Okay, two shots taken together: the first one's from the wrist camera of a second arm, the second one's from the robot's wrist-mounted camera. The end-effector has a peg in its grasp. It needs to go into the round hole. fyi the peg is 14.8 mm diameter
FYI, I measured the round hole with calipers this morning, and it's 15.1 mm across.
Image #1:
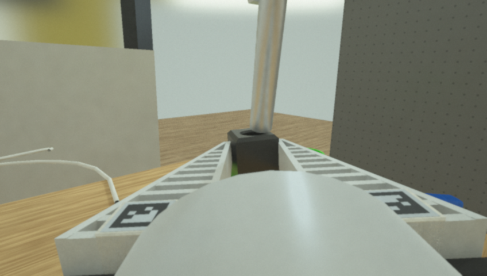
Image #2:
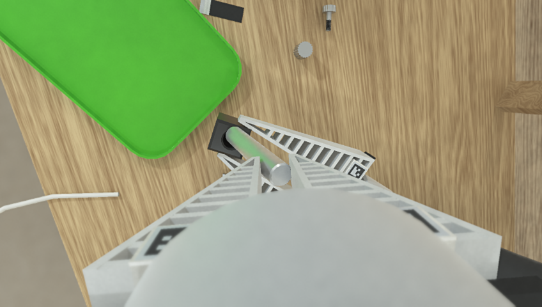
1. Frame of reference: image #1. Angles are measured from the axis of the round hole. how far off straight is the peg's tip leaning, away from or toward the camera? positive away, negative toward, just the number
+17°

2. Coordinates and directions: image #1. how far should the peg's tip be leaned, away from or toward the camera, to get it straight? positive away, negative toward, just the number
-17°

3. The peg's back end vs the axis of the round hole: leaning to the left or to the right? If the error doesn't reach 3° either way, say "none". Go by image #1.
right

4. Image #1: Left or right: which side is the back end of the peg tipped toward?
Right

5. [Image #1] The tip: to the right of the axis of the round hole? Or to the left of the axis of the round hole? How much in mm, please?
right, 5 mm

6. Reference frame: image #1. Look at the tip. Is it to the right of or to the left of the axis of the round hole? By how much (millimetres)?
right, 5 mm
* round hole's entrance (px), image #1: (252, 132)
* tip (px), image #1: (260, 128)
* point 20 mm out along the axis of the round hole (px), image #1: (251, 102)
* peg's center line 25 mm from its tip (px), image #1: (264, 92)
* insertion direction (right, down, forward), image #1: [0.06, 0.97, 0.24]
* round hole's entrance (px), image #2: (231, 140)
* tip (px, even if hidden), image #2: (234, 134)
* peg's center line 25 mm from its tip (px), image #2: (244, 143)
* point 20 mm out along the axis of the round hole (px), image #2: (231, 145)
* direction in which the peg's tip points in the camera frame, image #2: [-0.41, -0.31, 0.86]
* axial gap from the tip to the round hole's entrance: 2 mm
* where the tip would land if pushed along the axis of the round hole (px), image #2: (234, 134)
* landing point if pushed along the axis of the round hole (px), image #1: (260, 131)

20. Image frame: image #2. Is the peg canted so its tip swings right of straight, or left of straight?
Left

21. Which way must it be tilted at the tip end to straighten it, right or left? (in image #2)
right

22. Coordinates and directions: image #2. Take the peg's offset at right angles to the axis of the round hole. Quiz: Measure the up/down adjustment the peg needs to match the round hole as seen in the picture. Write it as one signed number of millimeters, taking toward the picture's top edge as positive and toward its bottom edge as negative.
-5 mm
